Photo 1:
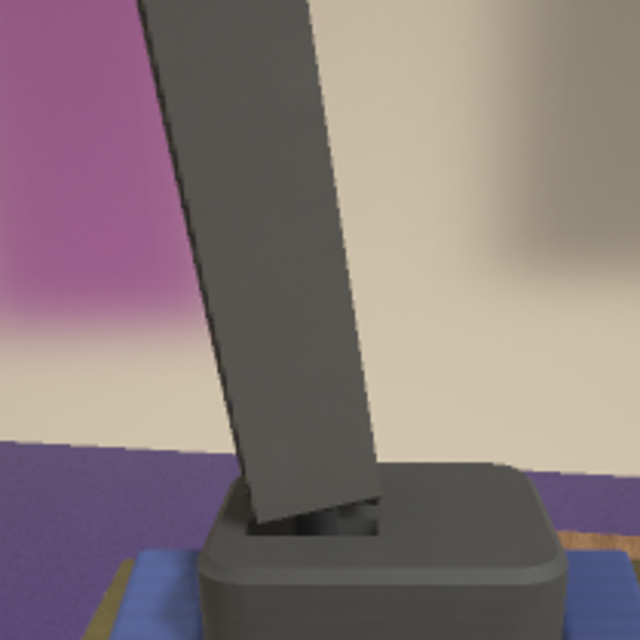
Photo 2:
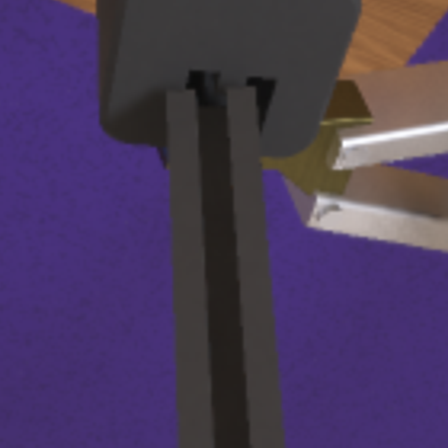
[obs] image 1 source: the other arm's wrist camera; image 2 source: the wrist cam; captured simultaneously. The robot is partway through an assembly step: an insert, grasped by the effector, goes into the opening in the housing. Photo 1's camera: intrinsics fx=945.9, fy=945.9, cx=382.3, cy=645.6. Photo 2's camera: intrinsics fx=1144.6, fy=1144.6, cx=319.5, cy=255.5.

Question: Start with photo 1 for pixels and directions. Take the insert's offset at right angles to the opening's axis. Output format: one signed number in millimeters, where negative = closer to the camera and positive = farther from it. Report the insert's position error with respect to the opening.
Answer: 2
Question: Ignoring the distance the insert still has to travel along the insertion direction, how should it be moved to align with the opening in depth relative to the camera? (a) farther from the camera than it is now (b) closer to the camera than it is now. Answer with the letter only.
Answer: b
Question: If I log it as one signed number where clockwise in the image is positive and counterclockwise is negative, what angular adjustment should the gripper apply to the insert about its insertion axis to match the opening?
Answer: 14.2°
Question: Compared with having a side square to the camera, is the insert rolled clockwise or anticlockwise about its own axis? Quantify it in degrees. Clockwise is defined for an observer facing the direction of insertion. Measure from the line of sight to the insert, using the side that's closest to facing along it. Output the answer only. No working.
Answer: Anticlockwise, 6.9 degrees
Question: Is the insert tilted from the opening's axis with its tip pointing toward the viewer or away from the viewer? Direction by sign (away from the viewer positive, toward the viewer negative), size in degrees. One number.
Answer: -0.7
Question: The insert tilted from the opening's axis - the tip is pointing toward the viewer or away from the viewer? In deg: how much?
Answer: Toward, 0.7 degrees
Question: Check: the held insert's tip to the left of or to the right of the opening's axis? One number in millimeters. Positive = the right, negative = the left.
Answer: 0
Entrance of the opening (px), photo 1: (315, 512)
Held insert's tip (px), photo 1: (310, 495)
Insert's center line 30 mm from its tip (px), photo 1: (245, 147)
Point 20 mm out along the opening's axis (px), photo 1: (307, 290)
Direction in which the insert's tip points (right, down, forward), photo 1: [0.14, 0.87, 0.47]
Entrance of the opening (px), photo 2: (225, 107)
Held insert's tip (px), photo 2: (212, 114)
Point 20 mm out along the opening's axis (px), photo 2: (238, 216)
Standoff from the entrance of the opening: 1 mm
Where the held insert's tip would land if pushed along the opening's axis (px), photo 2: (212, 108)
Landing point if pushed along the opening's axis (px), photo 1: (310, 505)
